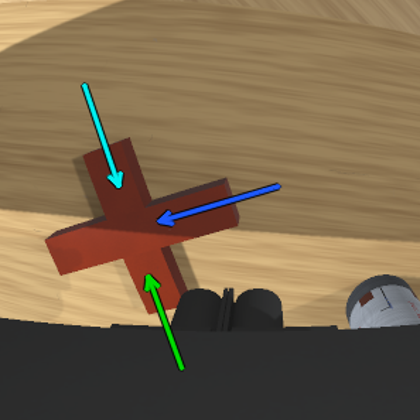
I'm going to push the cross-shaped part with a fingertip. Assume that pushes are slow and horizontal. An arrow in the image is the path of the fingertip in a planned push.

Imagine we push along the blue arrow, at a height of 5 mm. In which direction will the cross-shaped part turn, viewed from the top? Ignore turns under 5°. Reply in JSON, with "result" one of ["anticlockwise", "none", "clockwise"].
{"result": "none"}

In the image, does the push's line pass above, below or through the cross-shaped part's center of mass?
Through it

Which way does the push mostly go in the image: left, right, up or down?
left

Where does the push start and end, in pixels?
From (278, 186) to (159, 221)
